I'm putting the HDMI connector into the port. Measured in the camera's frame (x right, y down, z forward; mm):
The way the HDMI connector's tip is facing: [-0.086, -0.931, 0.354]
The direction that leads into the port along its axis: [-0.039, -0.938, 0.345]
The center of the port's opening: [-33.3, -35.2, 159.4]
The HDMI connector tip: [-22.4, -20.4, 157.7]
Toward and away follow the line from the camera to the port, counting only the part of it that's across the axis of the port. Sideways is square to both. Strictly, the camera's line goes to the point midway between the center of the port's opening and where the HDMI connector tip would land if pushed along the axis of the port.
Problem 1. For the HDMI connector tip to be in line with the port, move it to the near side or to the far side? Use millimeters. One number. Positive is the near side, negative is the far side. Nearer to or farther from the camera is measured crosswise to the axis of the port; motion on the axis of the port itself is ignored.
1.7
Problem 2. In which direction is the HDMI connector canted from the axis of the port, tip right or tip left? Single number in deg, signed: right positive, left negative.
-2.6
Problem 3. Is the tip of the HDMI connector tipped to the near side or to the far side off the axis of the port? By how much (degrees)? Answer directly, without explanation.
Far side, 1.1°
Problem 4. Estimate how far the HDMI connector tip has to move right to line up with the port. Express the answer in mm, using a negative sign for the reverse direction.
-10.8
